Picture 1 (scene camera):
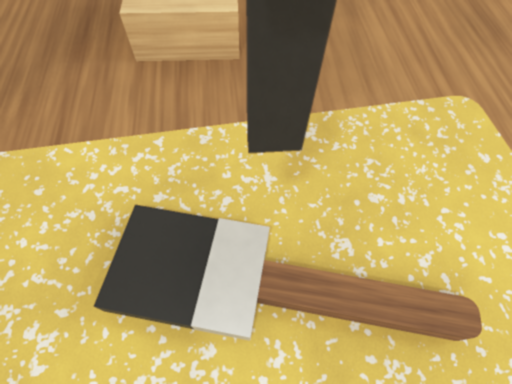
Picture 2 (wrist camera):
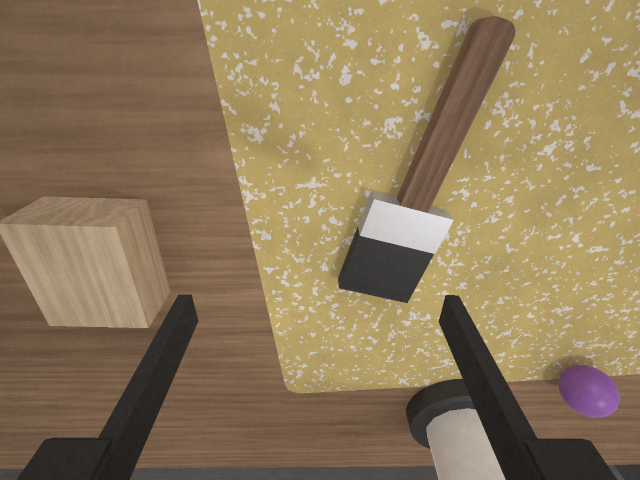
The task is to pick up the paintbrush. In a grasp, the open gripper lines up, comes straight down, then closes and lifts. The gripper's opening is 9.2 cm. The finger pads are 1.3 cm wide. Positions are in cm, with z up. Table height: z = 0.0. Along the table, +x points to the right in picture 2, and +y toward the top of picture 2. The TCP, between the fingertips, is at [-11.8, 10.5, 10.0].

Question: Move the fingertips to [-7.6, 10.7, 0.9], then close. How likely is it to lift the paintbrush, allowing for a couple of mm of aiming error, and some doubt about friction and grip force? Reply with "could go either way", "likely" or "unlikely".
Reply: likely
